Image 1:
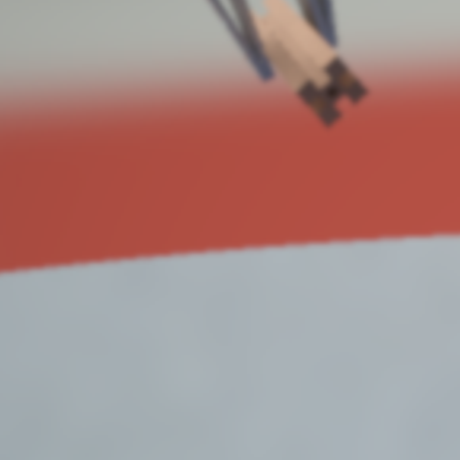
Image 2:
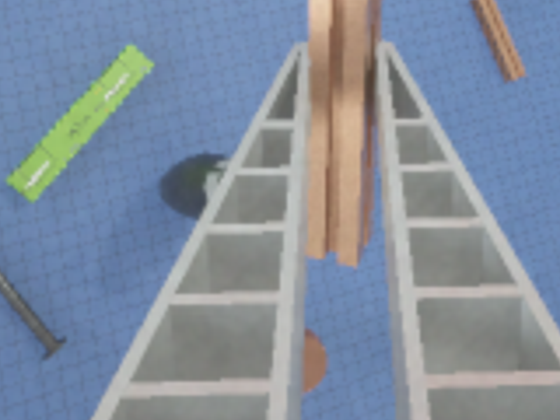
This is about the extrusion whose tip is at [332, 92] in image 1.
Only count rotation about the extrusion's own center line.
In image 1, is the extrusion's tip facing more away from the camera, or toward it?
toward
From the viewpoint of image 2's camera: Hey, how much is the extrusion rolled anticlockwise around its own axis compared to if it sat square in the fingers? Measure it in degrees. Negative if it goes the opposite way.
-18
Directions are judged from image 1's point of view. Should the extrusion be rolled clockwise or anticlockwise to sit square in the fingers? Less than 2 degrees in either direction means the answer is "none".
clockwise
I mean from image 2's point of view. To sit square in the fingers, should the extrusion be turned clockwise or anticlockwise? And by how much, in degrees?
anticlockwise, 18 degrees
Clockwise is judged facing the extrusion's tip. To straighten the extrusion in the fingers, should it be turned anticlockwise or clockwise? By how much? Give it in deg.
clockwise, 18 degrees
